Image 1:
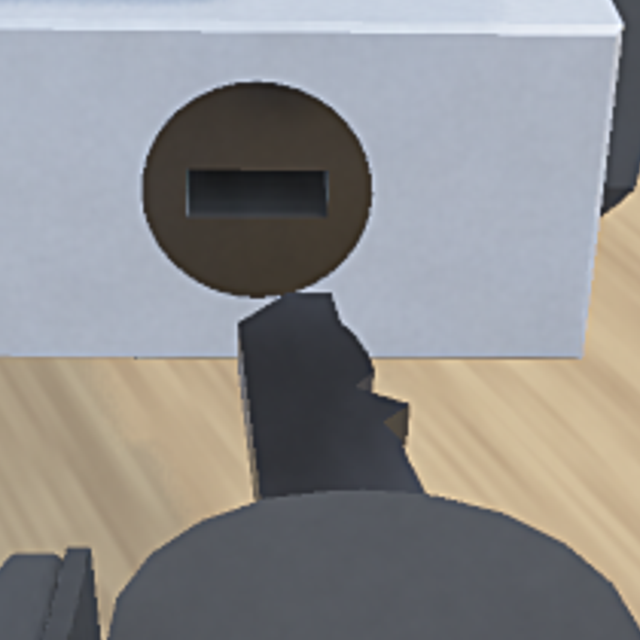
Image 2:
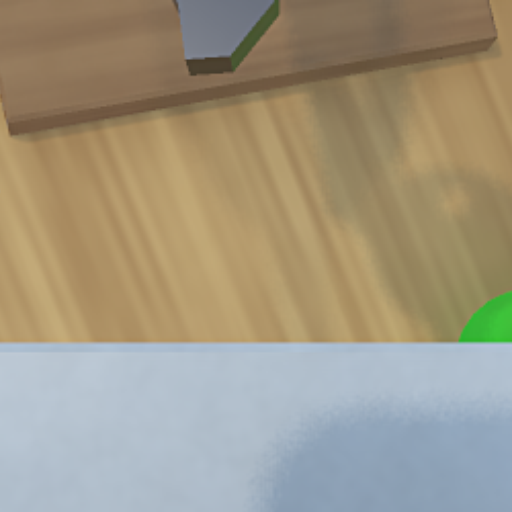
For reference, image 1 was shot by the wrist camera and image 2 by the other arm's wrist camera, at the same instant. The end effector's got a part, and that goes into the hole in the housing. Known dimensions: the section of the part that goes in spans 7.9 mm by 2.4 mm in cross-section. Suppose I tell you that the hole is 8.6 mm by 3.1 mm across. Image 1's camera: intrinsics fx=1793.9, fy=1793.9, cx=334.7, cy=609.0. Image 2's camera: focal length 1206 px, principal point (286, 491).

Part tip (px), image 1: (308, 312)
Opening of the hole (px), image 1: (257, 193)
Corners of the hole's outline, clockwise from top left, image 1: (185, 169), (329, 170), (327, 217), (186, 217)
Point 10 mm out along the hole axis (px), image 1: (258, 268)
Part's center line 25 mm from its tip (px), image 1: (364, 611)
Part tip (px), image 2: (209, 66)
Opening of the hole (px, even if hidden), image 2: (258, 359)
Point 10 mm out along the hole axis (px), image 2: (258, 175)
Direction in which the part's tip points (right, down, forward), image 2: [0.07, 1.00, -0.01]
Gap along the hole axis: 15.8 mm
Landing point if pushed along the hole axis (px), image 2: (210, 359)
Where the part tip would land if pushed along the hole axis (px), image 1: (300, 189)
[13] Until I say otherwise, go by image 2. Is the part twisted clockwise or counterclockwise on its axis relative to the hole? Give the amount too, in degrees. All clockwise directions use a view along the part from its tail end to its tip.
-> Clockwise, 1°
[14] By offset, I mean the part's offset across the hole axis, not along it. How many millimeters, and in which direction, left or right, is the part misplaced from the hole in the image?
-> 2.6 mm, left
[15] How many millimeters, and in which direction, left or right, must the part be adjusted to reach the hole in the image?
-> 2.6 mm, right
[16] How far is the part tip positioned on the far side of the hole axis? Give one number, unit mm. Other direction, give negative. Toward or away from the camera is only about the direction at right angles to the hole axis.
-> -0.2
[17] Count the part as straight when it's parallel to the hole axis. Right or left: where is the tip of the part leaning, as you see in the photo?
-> right
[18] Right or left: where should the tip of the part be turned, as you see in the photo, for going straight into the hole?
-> left
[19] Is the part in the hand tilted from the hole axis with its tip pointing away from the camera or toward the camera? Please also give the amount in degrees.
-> Toward, 3°
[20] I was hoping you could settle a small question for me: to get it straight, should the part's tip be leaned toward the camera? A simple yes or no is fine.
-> No
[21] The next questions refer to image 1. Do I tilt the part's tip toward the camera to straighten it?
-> No.
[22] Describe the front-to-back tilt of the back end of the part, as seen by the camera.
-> Leaning away from the camera
